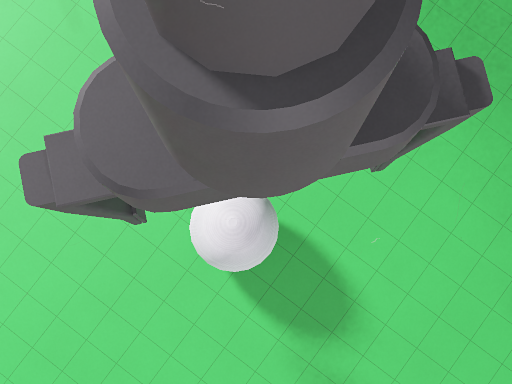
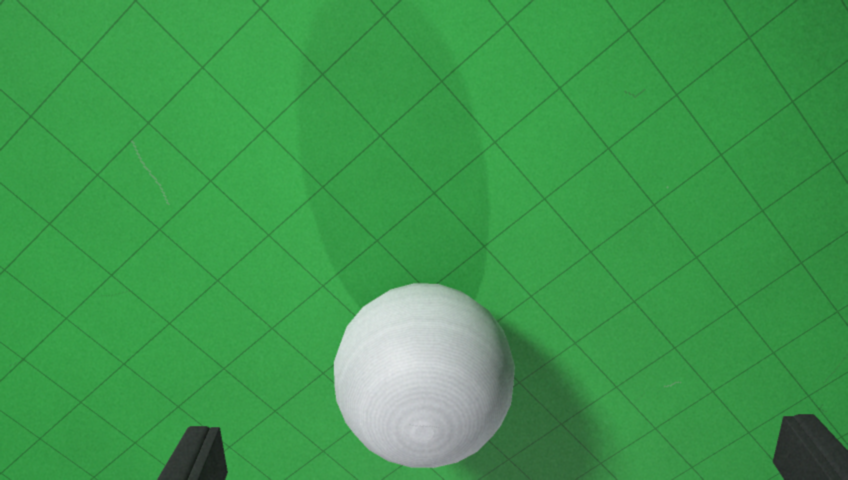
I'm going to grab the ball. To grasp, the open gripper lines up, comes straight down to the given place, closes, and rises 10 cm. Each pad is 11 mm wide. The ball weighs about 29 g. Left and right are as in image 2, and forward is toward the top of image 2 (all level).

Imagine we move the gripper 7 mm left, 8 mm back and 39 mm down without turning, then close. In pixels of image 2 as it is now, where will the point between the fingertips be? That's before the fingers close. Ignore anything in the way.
(454, 362)

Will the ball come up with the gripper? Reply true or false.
true

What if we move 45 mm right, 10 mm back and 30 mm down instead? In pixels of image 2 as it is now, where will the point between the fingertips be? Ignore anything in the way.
(675, 390)
